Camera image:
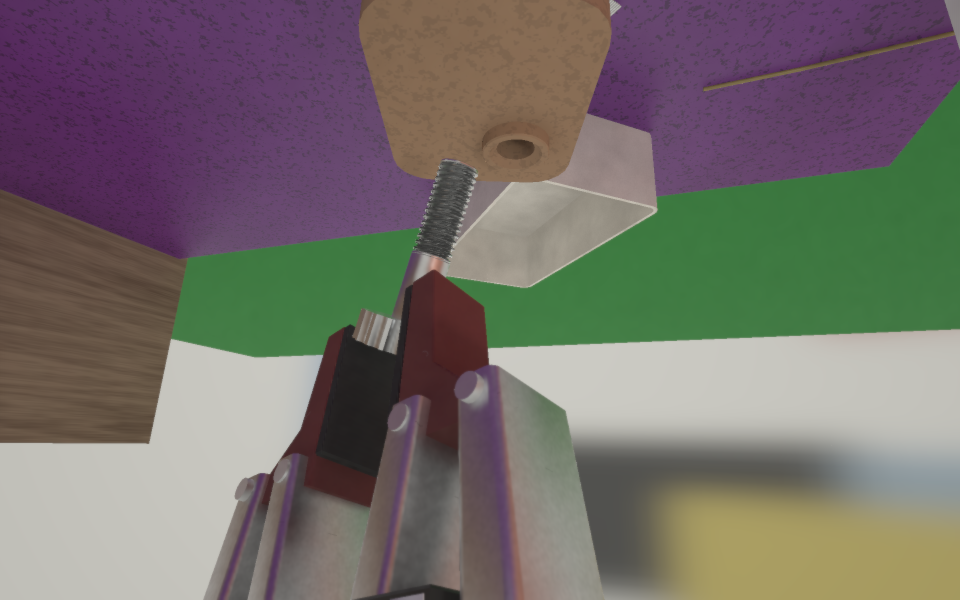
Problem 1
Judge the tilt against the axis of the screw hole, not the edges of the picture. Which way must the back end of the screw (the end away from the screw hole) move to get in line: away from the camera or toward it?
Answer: Toward it
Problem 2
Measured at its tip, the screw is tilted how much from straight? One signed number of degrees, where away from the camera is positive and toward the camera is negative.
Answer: -13°
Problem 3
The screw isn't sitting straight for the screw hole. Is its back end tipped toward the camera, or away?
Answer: Away
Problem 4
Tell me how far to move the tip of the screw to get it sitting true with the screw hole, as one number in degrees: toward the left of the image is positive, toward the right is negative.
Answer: 16°
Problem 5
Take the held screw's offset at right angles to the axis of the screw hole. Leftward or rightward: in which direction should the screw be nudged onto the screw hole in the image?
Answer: Rightward
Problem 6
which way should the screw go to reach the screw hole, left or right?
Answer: right
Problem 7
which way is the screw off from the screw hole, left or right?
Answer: left
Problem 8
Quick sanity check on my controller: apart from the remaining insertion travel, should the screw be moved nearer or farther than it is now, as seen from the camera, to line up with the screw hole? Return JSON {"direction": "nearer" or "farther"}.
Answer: {"direction": "farther"}
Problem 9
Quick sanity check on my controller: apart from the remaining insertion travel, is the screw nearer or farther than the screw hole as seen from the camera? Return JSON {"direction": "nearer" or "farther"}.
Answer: {"direction": "nearer"}
